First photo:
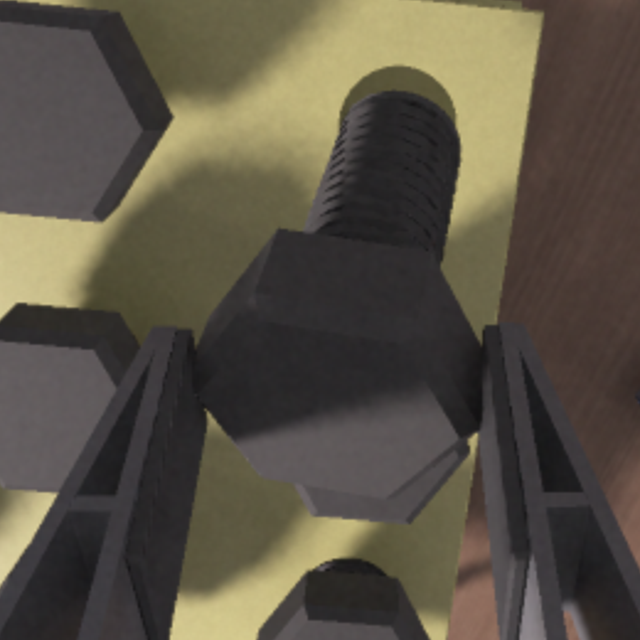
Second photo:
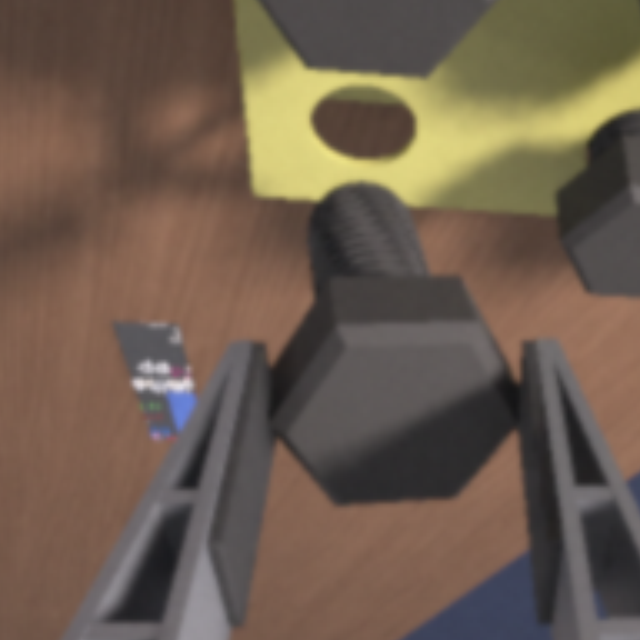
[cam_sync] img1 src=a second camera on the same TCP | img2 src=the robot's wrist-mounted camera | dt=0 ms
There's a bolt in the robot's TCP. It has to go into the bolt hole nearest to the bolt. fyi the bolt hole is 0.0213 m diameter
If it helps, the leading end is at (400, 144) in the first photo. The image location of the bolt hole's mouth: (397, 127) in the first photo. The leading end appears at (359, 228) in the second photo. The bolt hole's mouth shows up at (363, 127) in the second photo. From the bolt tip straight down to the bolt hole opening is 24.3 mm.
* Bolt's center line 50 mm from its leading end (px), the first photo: (341, 365)
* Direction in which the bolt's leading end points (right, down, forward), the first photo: [0.16, -0.71, 0.68]
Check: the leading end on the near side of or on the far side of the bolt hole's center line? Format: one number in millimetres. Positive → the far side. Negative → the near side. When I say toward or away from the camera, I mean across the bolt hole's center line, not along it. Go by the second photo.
1.3
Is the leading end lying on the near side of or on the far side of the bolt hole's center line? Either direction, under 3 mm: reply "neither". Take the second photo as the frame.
neither
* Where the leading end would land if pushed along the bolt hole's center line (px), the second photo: (363, 132)
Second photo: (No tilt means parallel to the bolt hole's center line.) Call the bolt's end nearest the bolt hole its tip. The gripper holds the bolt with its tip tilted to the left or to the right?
The tip is tilted to the left.
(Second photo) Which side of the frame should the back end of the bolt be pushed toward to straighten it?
Left
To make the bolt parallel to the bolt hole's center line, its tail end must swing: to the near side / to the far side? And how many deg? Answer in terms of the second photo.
Far side, 23.0°
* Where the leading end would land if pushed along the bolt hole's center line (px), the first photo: (398, 120)
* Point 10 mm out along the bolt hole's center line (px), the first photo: (398, 137)
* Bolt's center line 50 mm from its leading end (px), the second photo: (395, 390)
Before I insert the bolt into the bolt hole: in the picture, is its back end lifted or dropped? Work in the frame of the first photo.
Dropped
